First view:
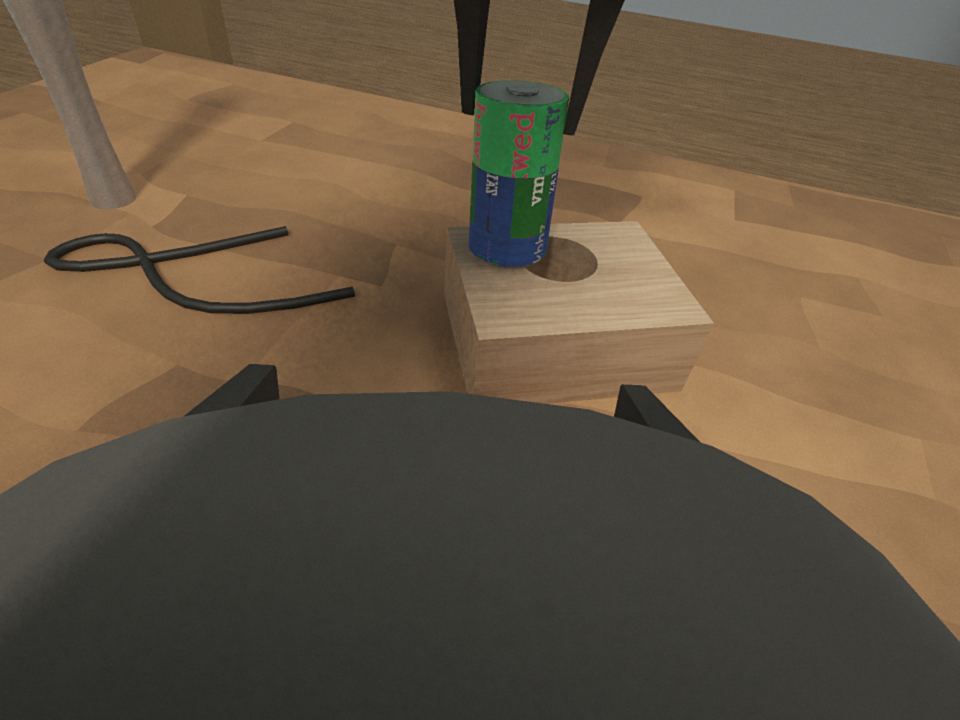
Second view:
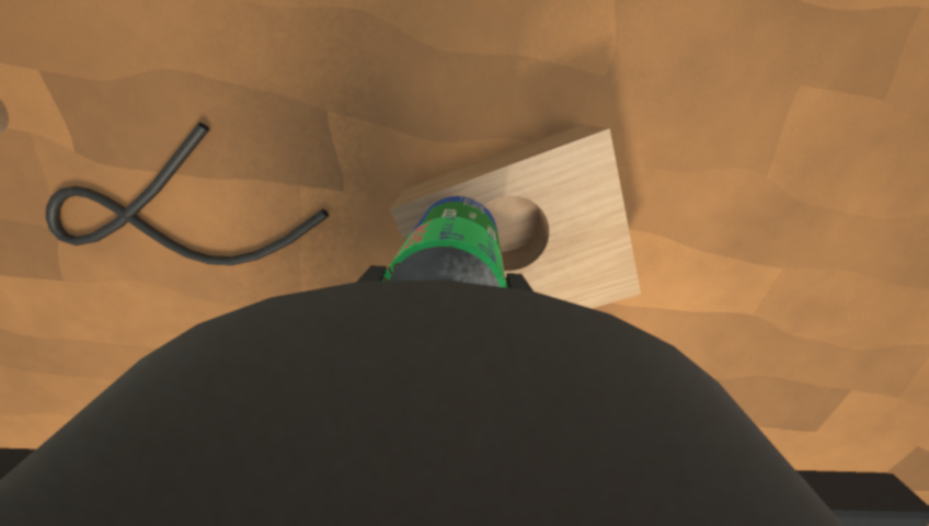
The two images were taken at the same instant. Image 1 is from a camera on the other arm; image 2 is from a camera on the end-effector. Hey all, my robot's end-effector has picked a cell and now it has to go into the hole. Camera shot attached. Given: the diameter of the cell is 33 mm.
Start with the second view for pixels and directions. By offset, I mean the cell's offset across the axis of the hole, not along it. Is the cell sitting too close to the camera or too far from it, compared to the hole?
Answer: Too close

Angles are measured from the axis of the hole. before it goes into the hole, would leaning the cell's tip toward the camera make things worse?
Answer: no

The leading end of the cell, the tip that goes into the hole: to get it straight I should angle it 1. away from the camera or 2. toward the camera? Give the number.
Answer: 2

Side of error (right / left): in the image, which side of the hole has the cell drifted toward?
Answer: Left
